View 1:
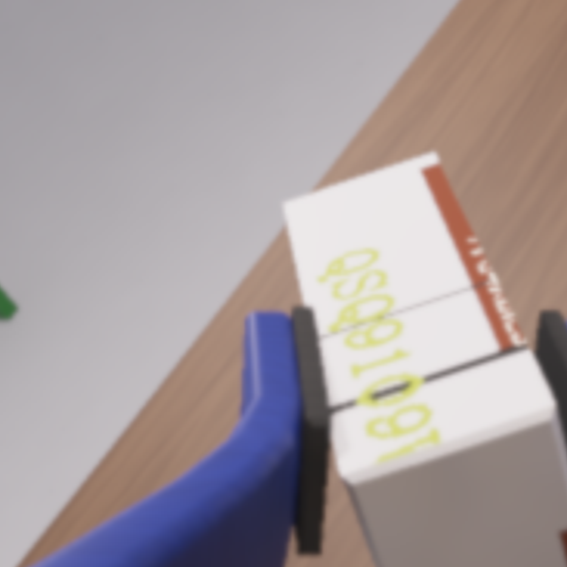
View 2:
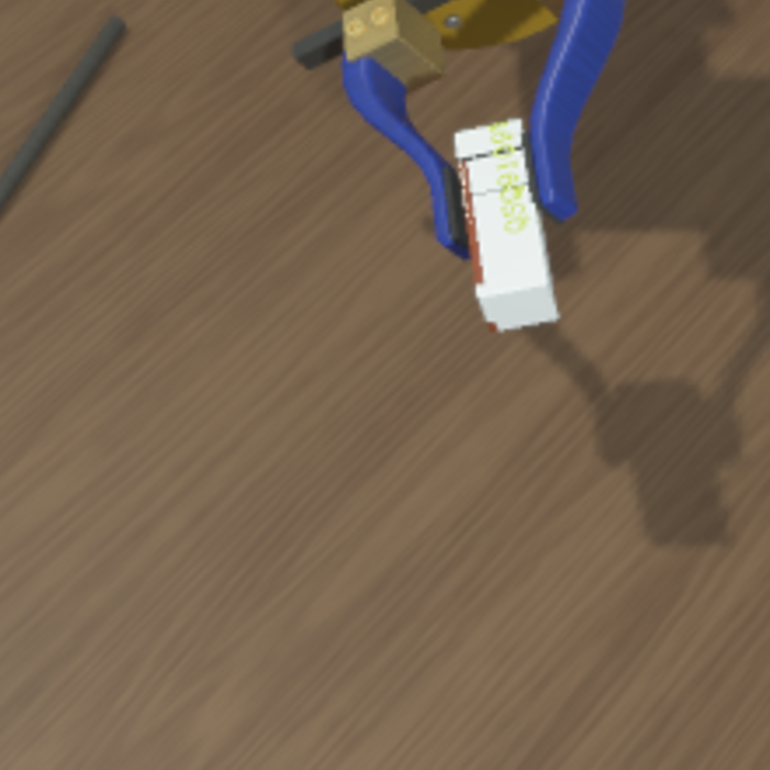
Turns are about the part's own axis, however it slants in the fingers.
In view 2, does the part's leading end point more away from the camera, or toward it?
toward
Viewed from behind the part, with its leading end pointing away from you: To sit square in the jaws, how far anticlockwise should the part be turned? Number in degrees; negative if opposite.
-21
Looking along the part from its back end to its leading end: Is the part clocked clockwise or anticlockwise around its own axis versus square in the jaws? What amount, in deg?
anticlockwise, 21°
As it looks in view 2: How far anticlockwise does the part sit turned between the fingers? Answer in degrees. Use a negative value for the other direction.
-21
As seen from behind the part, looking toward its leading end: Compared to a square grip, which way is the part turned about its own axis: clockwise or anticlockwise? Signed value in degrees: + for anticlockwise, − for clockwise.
21
